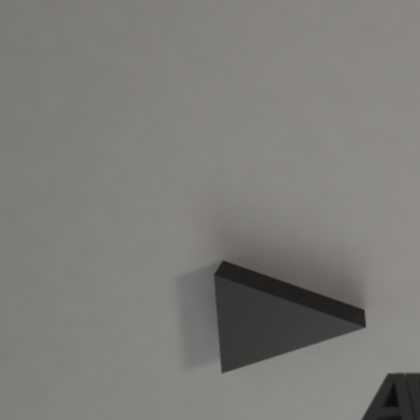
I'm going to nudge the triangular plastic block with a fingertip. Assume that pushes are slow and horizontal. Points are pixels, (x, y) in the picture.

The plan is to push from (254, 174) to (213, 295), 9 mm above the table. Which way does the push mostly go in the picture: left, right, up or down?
down

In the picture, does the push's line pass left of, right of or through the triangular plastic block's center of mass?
Left of it

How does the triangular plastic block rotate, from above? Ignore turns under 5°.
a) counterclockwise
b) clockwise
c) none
a
